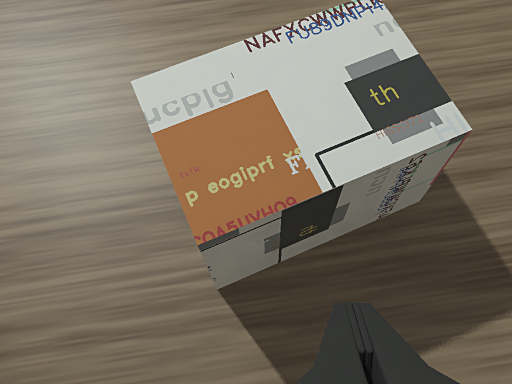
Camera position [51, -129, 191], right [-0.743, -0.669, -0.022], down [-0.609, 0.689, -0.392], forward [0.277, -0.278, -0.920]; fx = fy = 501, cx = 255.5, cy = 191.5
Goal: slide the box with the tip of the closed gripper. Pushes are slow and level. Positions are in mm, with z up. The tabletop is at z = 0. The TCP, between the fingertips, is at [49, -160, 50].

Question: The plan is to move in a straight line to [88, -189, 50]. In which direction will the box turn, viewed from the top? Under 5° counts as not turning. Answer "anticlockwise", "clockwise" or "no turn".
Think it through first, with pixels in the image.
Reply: The push goes from [350, 322] to [306, 165].
In the image, it goes mostly up.
The center of mass is at [292, 148]. Projected to the push's height, it's at [295, 117].
The push's line passes through the center of mass.
Pushing up, through the center of mass, slides it with almost no turn.
Answer: no turn
